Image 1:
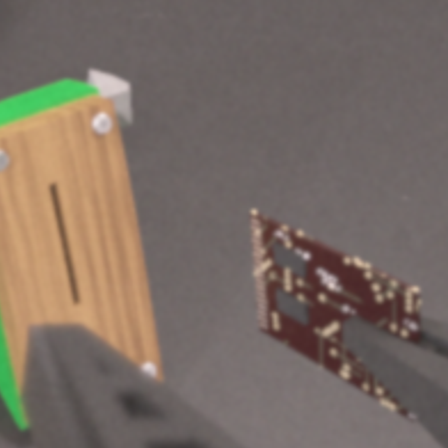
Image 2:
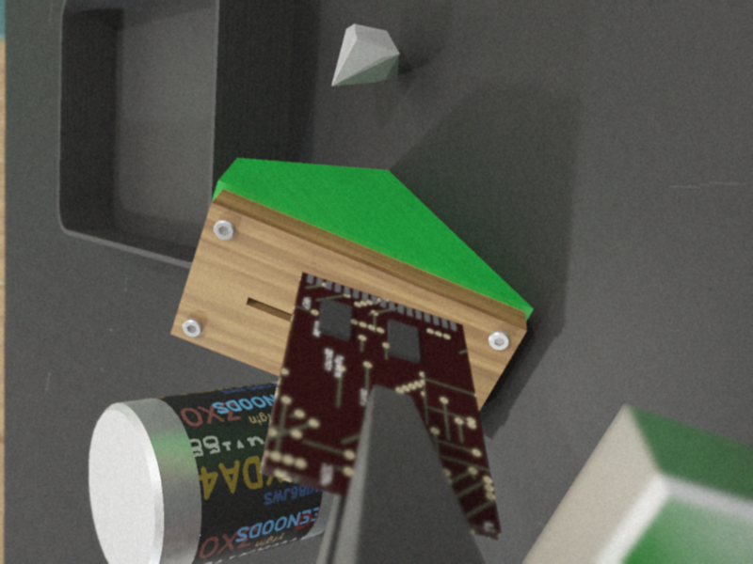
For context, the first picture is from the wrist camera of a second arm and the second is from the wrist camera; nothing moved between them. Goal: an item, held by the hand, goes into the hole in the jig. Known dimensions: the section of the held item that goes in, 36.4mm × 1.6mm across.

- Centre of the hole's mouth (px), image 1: [65, 245]
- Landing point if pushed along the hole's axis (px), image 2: [398, 228]
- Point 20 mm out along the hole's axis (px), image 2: [295, 366]
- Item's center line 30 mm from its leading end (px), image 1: [332, 312]
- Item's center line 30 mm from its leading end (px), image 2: [382, 382]
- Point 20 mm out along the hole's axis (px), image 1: [101, 263]
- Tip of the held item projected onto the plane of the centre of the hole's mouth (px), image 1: [179, 237]

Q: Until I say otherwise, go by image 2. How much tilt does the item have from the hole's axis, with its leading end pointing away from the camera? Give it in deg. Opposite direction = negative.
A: +2.4

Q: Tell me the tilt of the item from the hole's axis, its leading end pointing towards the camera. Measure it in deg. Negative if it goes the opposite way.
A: -2.4

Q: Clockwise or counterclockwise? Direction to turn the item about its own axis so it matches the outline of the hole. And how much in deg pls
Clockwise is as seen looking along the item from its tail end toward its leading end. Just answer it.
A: Clockwise, 1.0°

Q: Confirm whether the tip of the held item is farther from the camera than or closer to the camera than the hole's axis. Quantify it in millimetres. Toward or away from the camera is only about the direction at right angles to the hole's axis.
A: Closer, 36.3 mm

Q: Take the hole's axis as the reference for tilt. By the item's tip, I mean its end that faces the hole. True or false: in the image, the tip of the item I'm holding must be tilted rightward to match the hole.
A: True

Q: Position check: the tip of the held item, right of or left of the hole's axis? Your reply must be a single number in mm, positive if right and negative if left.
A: +14.8

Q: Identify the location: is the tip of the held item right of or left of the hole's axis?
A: Right
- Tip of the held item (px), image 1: [256, 271]
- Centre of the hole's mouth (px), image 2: [310, 325]
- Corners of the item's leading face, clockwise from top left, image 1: [249, 212], [253, 210], [262, 327], [258, 329]
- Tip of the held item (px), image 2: [382, 301]

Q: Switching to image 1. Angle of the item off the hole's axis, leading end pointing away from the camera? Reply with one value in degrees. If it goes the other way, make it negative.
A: -6.0

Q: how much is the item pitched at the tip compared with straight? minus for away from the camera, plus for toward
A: +6.0°
